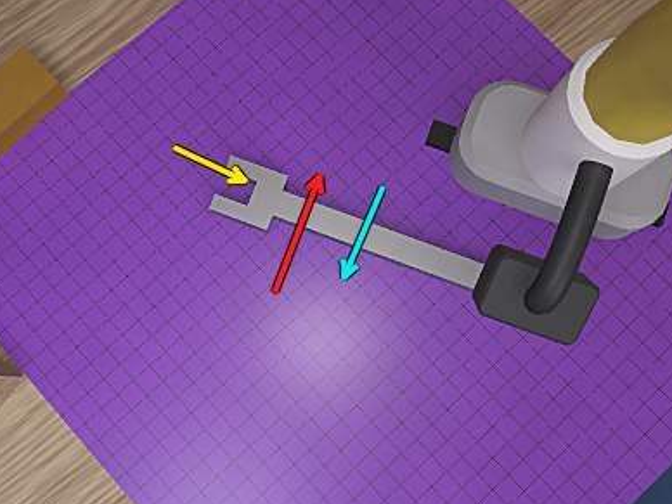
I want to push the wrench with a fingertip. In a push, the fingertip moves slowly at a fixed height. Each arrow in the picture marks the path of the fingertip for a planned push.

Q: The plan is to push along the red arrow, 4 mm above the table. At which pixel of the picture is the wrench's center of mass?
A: (356, 233)

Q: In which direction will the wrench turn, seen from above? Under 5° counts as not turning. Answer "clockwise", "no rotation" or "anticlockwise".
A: clockwise
